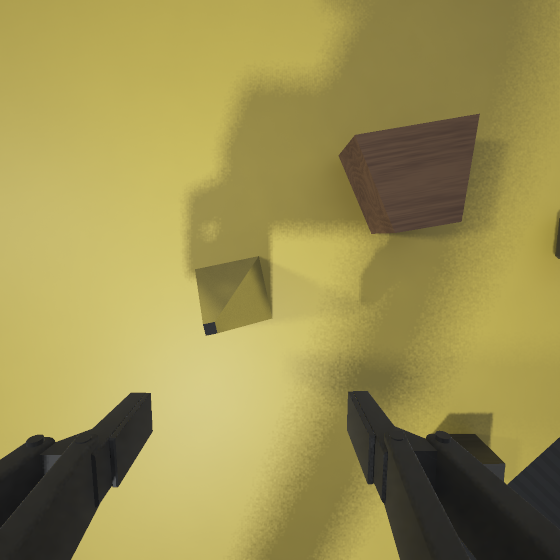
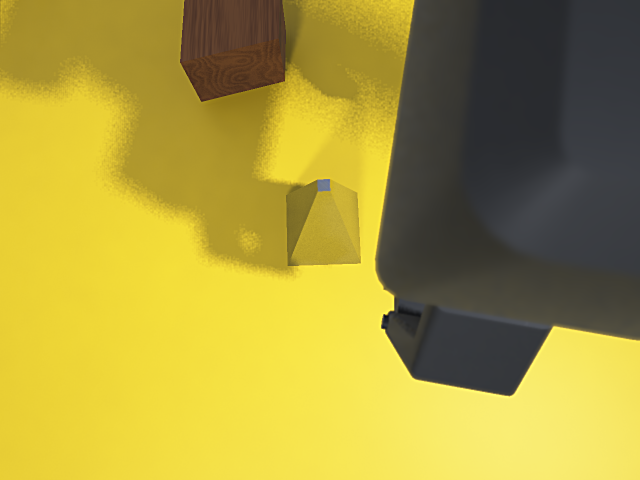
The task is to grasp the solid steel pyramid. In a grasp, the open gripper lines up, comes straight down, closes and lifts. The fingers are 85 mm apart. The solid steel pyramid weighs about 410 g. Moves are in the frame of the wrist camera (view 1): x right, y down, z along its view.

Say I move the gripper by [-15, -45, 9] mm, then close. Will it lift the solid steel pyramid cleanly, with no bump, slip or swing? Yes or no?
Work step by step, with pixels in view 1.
Open fingertips: [127, 307] and [311, 307]
Their height above the table: 60 mm
Way in: clear.
The fingers overlap it by 21 mm from their tips.
Width at the pads: 15 mm
Once gripped, the pads press on it about 15° from head-on.
Weight: about 410 g
Center of mass: [229, 301], 2 mm horizontally from the middle of where it's gripped
The pads can hold that.
Answer: Yes

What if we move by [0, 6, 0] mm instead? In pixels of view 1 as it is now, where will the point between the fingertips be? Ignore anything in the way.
[250, 425]

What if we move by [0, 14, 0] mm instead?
[250, 443]

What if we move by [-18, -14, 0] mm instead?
[208, 378]

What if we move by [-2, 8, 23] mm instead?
[249, 408]
